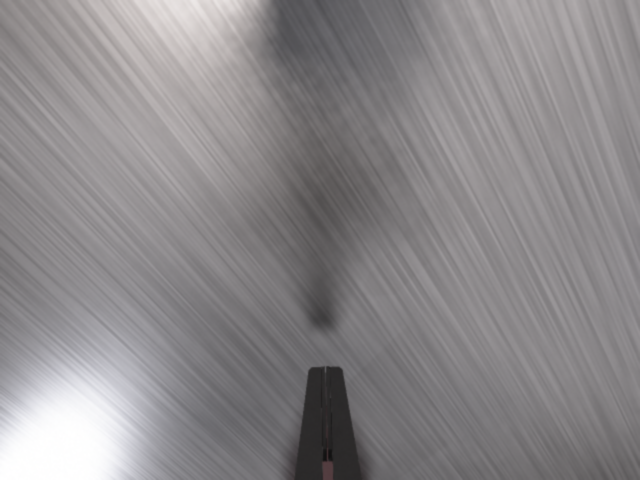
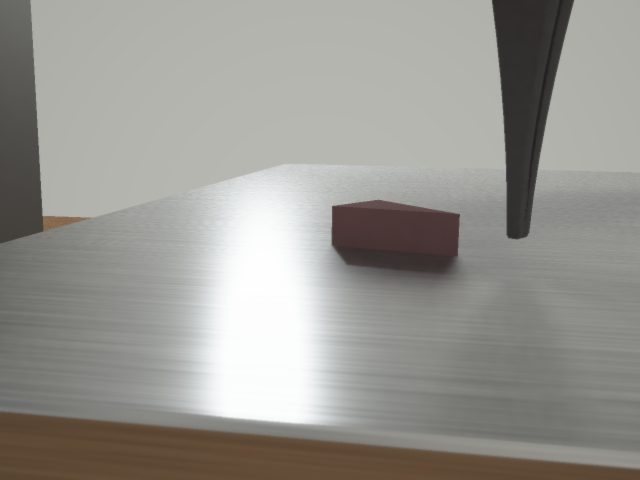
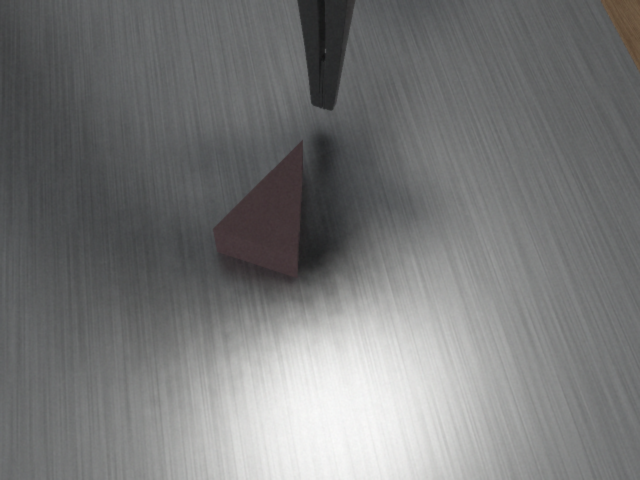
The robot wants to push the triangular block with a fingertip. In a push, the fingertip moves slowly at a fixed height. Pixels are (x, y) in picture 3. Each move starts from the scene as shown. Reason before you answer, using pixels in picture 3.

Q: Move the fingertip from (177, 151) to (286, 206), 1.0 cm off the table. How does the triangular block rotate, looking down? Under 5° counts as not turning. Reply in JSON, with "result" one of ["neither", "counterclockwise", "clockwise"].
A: Center of mass: (272, 218)
Looking along the push, its line passes 0.7 cm left of the center of mass.
Pushing on the left turns it clockwise.
Answer: {"result": "clockwise"}

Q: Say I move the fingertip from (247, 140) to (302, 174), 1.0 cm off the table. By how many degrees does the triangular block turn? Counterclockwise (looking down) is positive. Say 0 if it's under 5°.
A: Center of mass: (272, 218)
Looking along the push, its line passes 2.4 cm left of the center of mass.
Pushing on the left turns it clockwise.
Answer: -23

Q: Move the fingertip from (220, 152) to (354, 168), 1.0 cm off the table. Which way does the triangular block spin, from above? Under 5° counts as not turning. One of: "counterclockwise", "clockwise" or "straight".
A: Center of mass: (272, 218)
Looking along the push, its line passes 2.8 cm left of the center of mass.
Pushing on the left turns it clockwise.
Answer: clockwise
